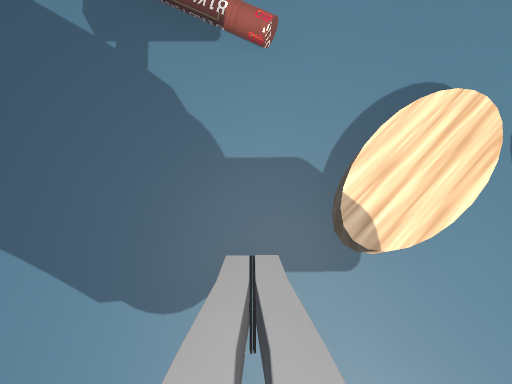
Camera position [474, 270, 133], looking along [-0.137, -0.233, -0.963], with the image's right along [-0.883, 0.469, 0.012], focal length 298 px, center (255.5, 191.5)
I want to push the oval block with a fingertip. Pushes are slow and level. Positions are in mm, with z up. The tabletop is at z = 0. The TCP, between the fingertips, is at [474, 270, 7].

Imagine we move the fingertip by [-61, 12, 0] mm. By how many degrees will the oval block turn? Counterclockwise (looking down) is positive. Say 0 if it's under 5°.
16
